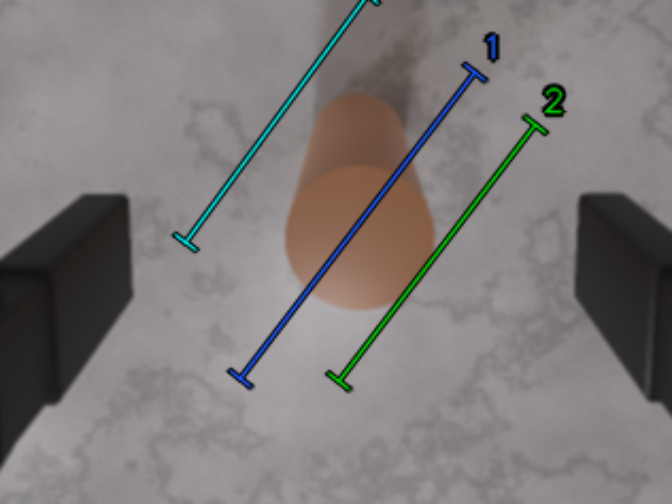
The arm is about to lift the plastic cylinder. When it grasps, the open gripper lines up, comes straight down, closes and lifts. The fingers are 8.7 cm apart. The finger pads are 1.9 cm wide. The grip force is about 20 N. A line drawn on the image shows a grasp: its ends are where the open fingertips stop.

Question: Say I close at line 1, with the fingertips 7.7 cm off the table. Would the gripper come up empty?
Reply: No.
